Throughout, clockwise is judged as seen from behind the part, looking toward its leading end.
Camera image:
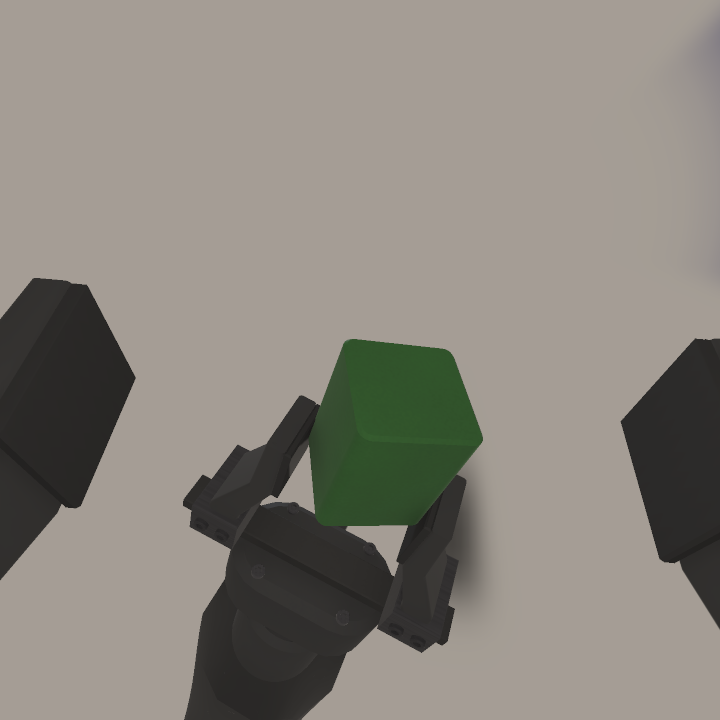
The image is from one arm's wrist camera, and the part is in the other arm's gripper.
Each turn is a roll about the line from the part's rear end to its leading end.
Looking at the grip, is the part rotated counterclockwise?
no
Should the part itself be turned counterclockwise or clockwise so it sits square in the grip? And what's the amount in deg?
counterclockwise, 30°
